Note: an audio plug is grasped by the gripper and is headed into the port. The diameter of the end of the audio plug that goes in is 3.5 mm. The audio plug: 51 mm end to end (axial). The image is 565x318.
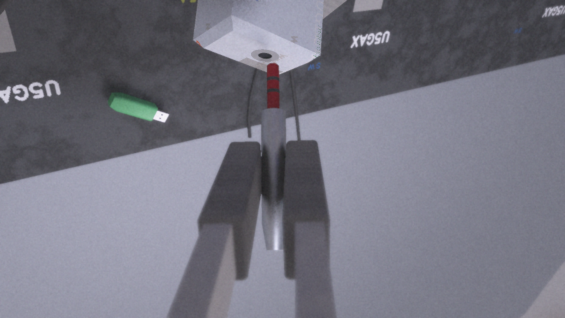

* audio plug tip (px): (272, 64)
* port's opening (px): (265, 55)
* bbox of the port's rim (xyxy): [258, 52, 272, 58]
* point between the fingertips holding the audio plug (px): (274, 164)
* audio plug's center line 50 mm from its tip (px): (274, 245)
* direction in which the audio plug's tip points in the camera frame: [-0.02, -0.98, 0.20]
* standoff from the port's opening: 5 mm
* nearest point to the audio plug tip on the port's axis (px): (263, 70)
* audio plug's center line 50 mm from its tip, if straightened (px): (257, 244)
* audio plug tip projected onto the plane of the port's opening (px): (274, 49)

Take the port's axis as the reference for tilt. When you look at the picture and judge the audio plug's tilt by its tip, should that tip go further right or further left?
The tip should go further right.

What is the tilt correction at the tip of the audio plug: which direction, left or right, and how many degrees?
Right, 5°

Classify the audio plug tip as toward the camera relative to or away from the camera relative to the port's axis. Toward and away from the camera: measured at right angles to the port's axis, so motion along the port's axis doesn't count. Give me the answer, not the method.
toward

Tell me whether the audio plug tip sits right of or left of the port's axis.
right

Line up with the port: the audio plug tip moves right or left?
left
